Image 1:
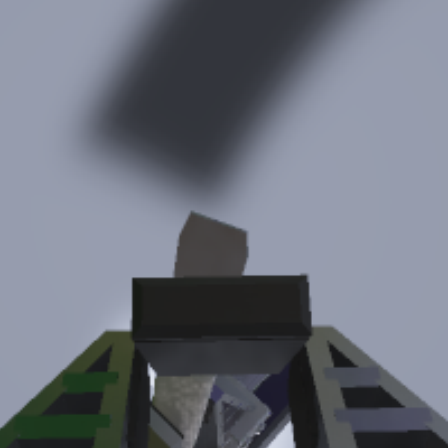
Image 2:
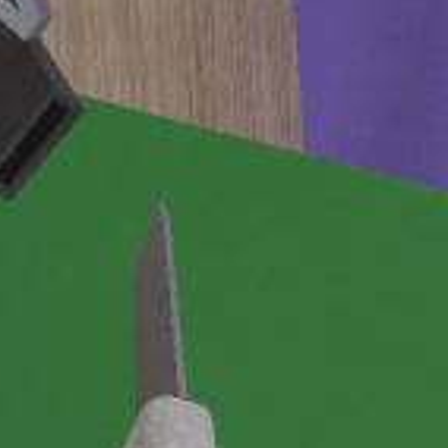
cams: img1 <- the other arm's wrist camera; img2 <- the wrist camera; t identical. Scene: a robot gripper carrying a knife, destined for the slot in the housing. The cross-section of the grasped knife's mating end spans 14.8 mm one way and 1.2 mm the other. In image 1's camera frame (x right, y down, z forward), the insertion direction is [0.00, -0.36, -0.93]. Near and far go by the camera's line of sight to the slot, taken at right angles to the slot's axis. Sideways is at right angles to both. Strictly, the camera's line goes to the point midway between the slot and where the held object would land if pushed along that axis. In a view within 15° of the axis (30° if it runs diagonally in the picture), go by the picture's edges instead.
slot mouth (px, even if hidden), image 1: (217,354)
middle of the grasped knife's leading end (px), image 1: (218,222)
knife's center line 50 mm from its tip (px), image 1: (193,339)
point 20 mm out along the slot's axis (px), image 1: (216,368)
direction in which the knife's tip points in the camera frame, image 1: [0.12, -0.63, -0.77]
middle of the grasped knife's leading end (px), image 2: (149,229)
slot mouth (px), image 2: (31,146)
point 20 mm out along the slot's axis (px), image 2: (63,209)
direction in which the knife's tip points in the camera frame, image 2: [-0.05, -0.63, 0.78]
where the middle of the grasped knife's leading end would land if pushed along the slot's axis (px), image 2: (140,215)
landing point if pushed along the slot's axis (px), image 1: (219,213)

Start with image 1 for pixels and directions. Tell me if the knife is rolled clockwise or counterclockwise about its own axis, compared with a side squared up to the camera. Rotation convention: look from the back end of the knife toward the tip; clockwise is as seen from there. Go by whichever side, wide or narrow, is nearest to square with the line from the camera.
counterclockwise

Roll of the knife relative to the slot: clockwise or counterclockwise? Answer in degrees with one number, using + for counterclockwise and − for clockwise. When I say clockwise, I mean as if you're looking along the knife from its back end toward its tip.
22

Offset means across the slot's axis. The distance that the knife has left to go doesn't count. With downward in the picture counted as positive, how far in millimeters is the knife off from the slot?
-26.0 mm

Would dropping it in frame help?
Yes

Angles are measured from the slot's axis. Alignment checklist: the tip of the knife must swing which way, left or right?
left

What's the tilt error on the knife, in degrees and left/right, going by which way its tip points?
7° right

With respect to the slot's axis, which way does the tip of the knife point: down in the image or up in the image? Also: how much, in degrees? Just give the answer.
up, 18 degrees

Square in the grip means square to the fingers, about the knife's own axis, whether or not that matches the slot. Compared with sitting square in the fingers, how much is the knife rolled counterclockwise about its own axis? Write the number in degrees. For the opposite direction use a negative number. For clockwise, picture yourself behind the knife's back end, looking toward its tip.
-23
